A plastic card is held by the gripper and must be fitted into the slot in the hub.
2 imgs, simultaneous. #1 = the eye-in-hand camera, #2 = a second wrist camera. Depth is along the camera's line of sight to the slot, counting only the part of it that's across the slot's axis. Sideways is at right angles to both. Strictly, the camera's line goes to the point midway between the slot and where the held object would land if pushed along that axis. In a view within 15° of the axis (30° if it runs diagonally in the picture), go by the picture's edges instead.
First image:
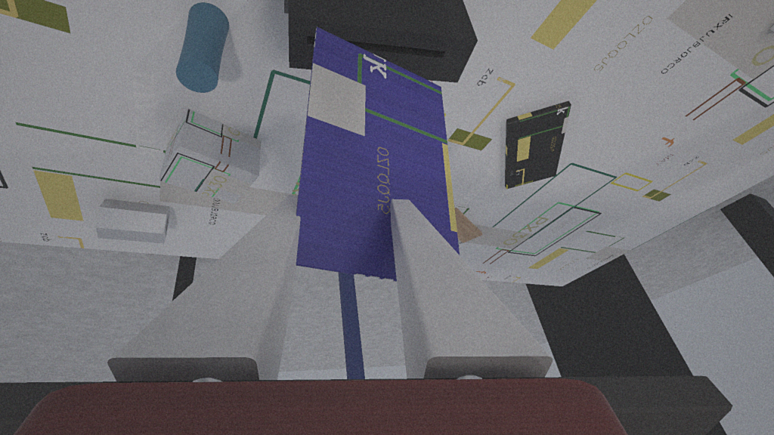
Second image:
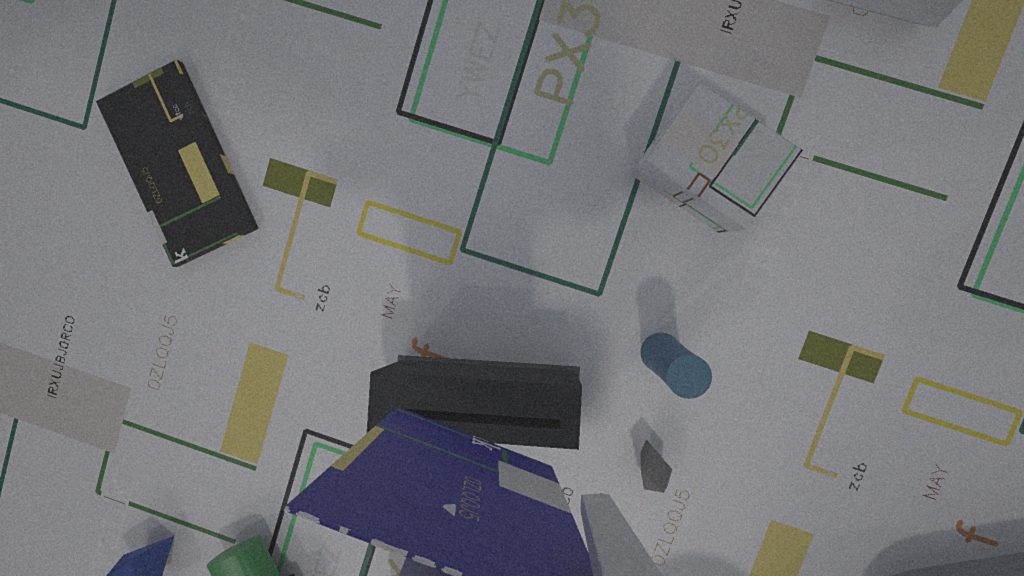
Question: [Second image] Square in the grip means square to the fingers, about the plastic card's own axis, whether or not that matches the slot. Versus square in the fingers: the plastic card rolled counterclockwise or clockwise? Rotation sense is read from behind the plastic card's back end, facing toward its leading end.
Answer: Clockwise

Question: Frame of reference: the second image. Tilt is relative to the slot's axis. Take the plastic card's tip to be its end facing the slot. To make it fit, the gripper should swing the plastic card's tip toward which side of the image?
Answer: Right

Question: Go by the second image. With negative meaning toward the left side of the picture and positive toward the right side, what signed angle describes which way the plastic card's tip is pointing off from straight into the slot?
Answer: -4°

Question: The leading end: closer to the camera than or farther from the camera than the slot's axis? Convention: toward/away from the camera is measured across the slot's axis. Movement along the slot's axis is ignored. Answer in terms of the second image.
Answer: Farther

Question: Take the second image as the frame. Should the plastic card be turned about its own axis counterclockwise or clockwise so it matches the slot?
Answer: Counterclockwise

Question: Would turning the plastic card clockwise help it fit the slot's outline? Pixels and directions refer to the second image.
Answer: No.

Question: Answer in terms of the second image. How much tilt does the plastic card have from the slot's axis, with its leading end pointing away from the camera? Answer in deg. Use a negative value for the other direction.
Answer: +5

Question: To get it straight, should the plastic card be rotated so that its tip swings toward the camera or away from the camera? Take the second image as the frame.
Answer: Toward the camera

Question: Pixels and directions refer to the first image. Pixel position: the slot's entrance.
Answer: (378, 47)

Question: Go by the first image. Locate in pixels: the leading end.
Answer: (384, 59)

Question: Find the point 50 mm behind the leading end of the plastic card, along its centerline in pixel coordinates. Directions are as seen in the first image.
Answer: (385, 170)

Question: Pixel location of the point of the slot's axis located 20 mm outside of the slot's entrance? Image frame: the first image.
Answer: (384, 83)

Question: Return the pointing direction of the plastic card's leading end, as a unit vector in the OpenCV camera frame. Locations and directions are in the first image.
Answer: [-0.01, -0.89, 0.45]

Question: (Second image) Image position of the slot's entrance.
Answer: (479, 418)

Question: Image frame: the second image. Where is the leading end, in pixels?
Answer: (474, 437)

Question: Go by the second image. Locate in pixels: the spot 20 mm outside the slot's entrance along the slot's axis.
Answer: (471, 433)

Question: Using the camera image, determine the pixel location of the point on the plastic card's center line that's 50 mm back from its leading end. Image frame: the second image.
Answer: (466, 490)

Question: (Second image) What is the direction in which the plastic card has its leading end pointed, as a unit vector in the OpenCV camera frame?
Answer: [-0.04, 0.07, 1.00]

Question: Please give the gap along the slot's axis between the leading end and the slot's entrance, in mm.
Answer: 11.5 mm

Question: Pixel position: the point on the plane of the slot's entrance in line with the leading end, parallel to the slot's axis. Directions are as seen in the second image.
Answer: (479, 428)

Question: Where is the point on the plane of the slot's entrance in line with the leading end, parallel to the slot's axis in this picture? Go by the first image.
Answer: (380, 40)
